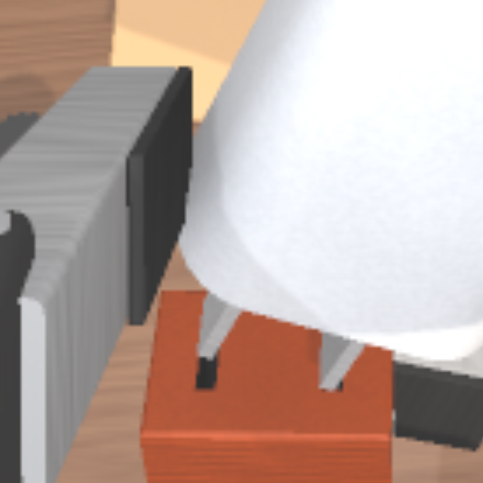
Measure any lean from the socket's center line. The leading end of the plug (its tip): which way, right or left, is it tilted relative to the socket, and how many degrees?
Left, 23°

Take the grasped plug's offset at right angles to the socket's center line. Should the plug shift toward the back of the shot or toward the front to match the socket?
Toward the back

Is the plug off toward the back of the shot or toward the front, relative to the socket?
Toward the front
